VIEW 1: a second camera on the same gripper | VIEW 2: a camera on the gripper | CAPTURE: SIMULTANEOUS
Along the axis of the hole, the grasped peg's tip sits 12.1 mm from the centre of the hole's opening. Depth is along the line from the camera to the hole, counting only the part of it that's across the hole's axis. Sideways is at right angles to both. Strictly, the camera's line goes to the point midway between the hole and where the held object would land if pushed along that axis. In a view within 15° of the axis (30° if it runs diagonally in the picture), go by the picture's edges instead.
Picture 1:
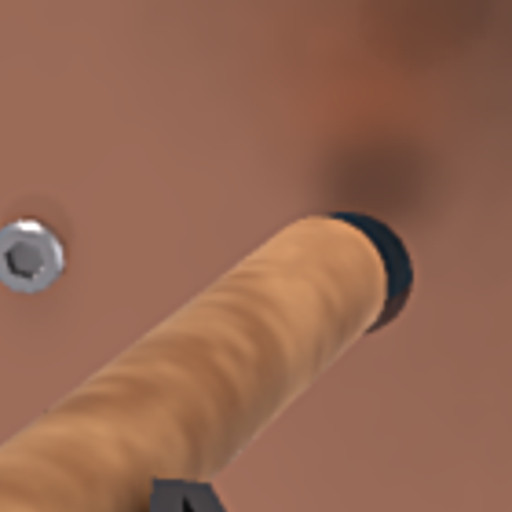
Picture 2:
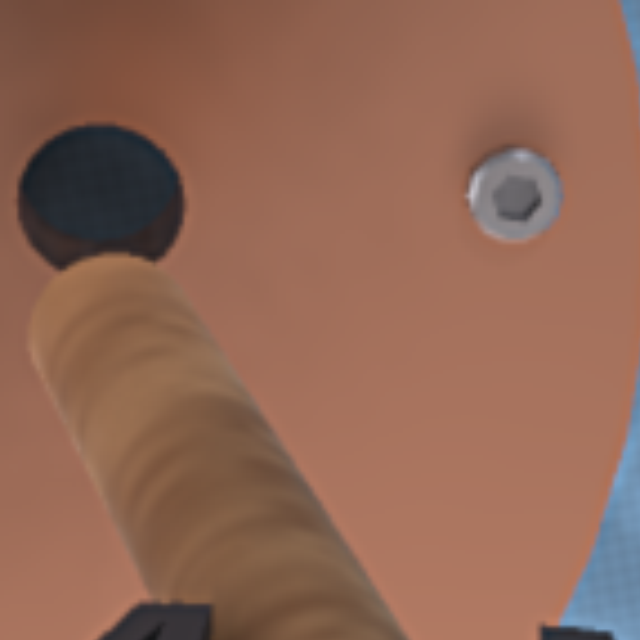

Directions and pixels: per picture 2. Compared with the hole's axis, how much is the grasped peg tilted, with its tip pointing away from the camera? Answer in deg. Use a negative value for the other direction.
-1
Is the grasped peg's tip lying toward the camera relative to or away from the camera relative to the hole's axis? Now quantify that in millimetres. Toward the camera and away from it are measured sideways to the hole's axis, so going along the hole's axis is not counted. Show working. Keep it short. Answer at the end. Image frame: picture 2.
Picture 2: tip at (112, 332), hole at (101, 203)
Picture 1: tip at (323, 280), hole at (348, 274)
Let g be the gap along the axis, d the offset away from picture 2's camera, and s the offset to the right in picture 2
s ≈ 0.0 mm
In picture 2 it looks 6.5 mm out along the axis: 0.29 g + 0.96 d = 6.5
In picture 1 it looks 1.0 mm out along the axis: 0.31 g - 0.87 d + 0.38 s = 1.0
Solving: g = 12.0 mm, d = 3.1 mm
So: Away, 3.1 mm
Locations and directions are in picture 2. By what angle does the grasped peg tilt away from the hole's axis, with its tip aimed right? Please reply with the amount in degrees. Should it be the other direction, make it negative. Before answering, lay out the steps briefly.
Tip at (112, 332)
30 mm back along its center line: (244, 564)
If it were straight, that would be at (129, 566)
The difference has a component of 114.6 px right
At about 23.89 px/mm, that's 114.6 / 23.89 = 4.8 mm
Its back end leans asin(4.8 / 30) = 9° that way, so its tip points left
So: -9
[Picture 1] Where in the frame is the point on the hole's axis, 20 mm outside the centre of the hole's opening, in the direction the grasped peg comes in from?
(306, 365)
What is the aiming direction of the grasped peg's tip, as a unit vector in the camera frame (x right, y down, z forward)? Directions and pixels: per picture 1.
[0.25, -0.29, 0.92]
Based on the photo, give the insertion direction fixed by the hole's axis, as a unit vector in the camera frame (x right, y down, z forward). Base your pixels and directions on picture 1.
[0.10, -0.32, 0.94]
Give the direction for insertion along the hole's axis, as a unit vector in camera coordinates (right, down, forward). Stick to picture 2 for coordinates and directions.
[-0.25, -0.38, 0.89]
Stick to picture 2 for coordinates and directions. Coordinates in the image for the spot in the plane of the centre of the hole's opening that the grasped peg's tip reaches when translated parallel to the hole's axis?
(106, 258)
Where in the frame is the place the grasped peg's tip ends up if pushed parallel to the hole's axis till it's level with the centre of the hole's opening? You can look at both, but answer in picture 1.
(348, 230)
